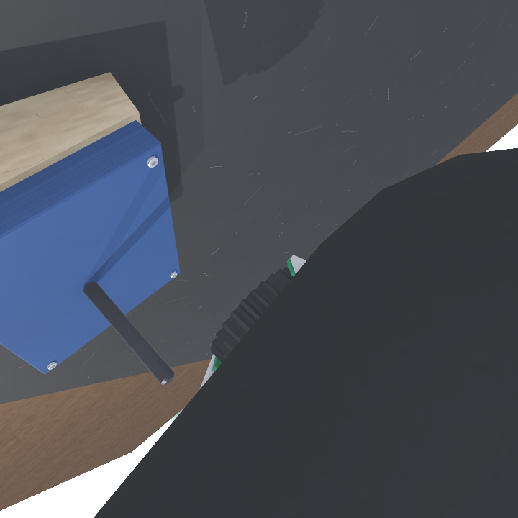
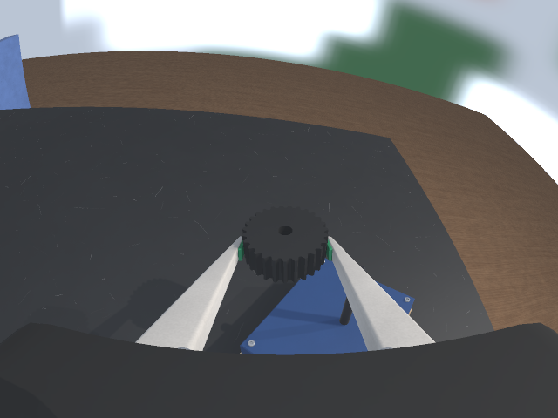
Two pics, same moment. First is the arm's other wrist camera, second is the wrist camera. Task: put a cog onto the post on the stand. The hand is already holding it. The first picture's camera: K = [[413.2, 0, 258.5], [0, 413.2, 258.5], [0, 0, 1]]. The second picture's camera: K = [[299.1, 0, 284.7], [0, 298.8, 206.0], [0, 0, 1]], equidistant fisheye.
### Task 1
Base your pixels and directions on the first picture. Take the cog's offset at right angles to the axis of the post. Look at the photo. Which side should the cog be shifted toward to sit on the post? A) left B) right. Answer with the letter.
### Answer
A

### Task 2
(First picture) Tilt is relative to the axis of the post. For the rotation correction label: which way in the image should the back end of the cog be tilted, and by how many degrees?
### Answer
Left, 2°

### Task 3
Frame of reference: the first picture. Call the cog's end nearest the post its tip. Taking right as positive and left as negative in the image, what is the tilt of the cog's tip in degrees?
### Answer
-2°

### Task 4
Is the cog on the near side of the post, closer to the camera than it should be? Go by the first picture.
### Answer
Yes
